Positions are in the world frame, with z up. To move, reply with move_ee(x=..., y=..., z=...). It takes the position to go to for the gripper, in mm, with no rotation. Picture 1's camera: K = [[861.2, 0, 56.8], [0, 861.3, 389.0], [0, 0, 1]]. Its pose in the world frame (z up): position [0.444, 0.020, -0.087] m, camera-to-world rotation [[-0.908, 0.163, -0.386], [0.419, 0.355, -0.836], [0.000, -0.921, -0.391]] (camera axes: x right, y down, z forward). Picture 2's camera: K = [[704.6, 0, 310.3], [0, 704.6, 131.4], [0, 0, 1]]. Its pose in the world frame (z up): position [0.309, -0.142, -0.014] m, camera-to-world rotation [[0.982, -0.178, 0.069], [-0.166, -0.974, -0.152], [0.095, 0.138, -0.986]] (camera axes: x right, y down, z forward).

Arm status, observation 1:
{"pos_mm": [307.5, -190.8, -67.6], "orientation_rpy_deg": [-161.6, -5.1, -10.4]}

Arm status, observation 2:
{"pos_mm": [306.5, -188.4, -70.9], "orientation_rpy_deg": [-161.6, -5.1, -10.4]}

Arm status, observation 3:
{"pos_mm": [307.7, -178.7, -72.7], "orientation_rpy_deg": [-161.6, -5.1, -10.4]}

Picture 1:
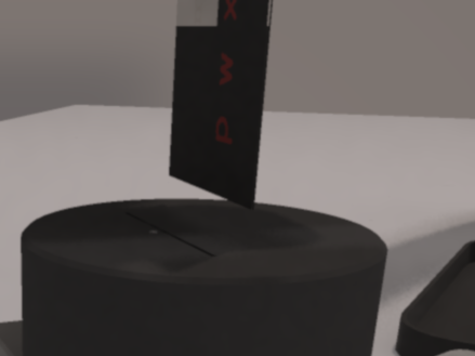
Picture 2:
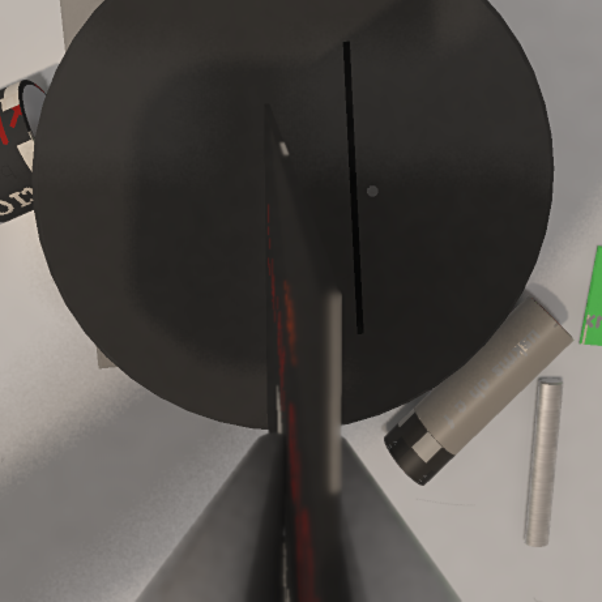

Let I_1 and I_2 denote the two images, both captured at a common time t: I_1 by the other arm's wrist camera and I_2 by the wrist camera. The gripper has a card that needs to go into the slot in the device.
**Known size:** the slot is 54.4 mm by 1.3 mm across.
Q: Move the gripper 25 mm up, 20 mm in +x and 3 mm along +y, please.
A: move_ee(x=327.7, y=-175.7, z=-47.7)

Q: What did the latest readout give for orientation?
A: [-161.6, -5.1, -10.4]
